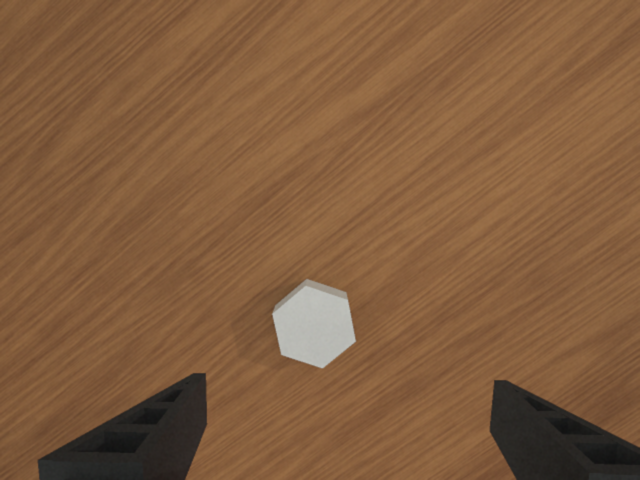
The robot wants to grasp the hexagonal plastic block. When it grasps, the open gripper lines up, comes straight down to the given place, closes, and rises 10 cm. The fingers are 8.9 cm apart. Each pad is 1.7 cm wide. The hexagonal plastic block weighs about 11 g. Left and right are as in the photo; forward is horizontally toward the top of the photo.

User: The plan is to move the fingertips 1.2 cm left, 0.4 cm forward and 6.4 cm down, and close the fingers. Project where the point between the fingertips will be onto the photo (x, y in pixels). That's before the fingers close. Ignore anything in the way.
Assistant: (314, 319)

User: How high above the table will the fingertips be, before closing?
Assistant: 0.5 cm

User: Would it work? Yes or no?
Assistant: Yes

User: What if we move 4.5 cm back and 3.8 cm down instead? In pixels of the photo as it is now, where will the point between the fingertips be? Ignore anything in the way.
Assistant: (342, 452)

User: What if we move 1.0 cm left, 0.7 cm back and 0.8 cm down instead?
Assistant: (318, 407)

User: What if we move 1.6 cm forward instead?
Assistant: (349, 352)

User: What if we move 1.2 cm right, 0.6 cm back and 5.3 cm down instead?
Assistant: (367, 349)

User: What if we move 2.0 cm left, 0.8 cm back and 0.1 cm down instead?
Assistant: (284, 424)

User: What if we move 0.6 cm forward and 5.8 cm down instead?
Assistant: (340, 319)
